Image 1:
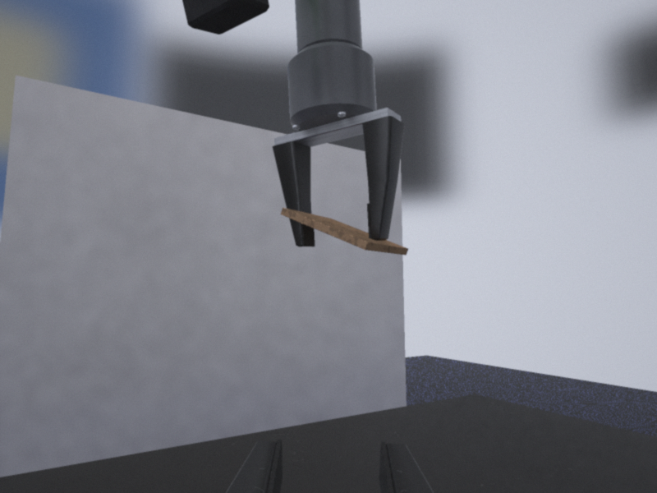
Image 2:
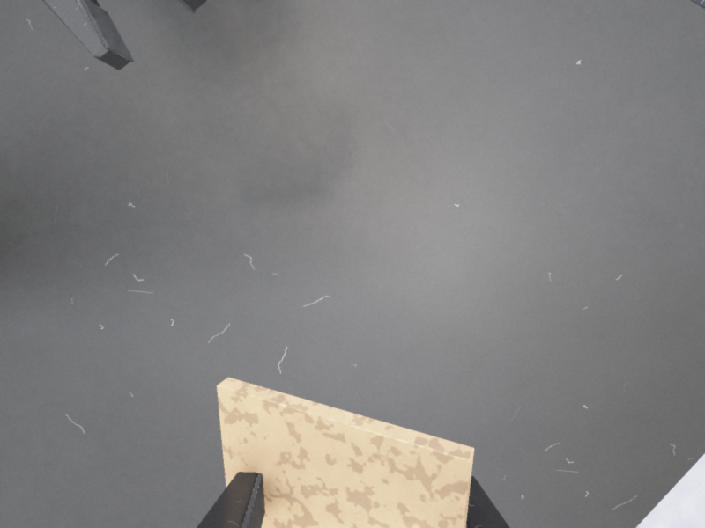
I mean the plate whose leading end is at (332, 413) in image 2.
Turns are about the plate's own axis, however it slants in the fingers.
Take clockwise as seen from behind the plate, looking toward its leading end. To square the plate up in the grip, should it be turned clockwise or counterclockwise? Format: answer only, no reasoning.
Clockwise
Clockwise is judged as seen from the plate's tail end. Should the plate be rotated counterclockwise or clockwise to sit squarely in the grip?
Clockwise
